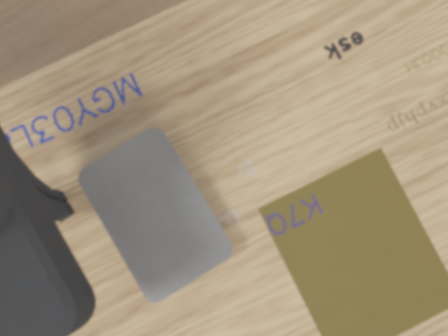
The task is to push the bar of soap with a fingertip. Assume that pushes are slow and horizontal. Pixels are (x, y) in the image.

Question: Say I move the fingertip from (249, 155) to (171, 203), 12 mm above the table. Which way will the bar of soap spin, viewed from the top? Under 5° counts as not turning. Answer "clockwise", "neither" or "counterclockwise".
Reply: neither

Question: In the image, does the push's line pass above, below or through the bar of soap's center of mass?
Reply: Through it

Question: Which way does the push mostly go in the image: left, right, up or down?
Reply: left
